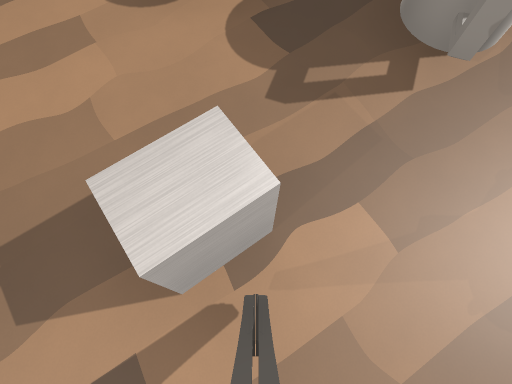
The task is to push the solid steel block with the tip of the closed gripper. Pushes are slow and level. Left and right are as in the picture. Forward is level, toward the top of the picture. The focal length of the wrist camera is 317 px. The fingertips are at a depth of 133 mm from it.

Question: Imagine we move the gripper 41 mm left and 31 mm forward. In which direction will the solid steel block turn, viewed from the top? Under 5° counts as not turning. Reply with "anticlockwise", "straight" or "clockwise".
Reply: clockwise

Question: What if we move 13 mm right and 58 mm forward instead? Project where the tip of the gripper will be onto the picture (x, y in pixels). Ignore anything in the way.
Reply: [282, 175]

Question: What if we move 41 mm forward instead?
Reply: [255, 208]

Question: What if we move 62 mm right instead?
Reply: [402, 300]

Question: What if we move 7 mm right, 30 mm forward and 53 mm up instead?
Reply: [278, 182]

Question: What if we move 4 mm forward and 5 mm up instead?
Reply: [255, 289]
